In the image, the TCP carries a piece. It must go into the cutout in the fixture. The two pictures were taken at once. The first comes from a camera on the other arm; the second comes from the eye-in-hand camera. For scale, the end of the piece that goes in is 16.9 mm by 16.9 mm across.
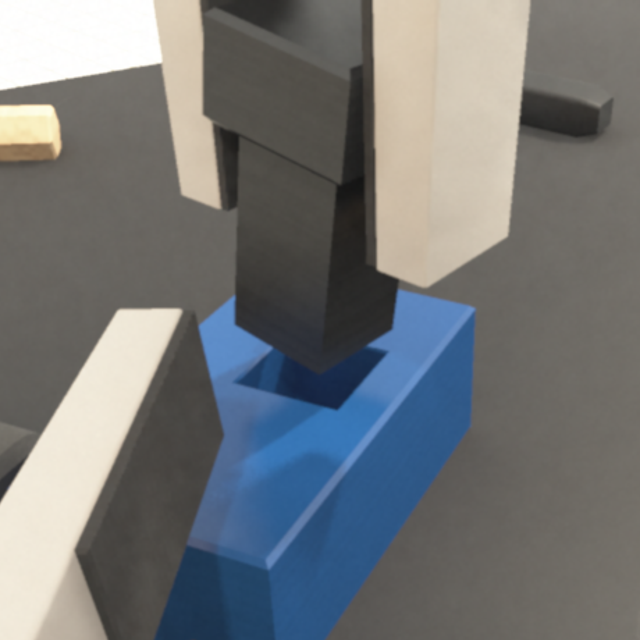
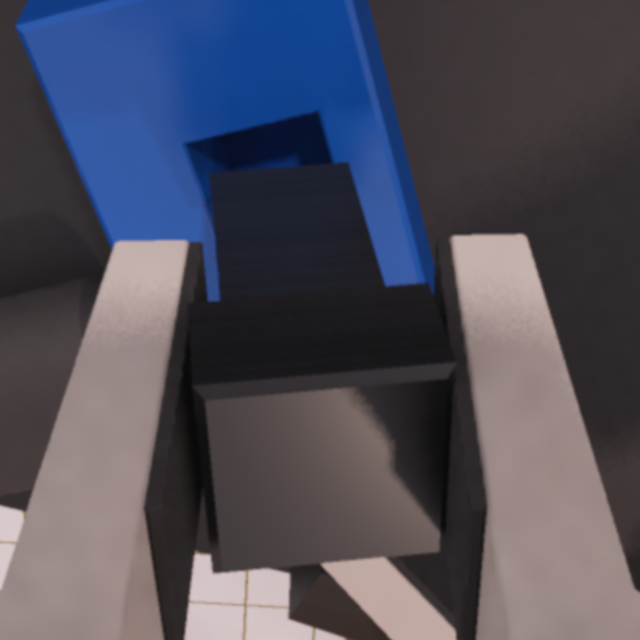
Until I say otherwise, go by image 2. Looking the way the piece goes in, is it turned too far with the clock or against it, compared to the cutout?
With it

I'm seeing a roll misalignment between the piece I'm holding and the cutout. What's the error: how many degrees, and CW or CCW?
14° CW

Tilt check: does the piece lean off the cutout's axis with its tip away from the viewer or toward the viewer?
Away

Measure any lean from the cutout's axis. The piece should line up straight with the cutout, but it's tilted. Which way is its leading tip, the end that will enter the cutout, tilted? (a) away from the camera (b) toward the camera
a

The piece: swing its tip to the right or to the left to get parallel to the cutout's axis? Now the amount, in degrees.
7° right

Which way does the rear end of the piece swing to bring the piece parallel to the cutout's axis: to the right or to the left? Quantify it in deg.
7° left

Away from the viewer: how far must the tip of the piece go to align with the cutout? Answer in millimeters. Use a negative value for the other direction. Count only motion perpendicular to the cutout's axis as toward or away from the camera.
-0.8

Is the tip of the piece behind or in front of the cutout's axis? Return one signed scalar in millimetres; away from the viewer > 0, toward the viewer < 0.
0.8

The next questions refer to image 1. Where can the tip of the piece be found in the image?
(314, 333)

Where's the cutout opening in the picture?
(312, 366)

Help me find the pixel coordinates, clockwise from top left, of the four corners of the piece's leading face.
(245, 331), (310, 295), (381, 335), (318, 374)

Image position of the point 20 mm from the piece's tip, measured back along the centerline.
(323, 218)

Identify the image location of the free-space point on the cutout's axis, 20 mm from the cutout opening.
(306, 253)

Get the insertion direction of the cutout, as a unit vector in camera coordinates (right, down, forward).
[-0.04, 0.81, 0.58]

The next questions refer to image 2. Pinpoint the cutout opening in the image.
(270, 188)

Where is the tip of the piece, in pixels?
(280, 223)

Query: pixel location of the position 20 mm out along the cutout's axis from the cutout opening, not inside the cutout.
(263, 274)

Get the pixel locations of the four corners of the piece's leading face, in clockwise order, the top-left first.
(218, 176), (337, 166), (339, 268), (226, 277)

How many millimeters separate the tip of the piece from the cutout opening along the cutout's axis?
7.2 mm

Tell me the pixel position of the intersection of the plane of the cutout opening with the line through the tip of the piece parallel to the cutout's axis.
(282, 194)

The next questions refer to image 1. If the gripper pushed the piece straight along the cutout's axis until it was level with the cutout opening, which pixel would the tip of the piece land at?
(316, 372)

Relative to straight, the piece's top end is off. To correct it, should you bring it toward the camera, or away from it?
away

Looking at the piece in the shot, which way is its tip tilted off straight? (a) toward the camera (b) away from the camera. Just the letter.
b

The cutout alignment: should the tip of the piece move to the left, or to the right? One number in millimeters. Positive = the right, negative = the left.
-0.5
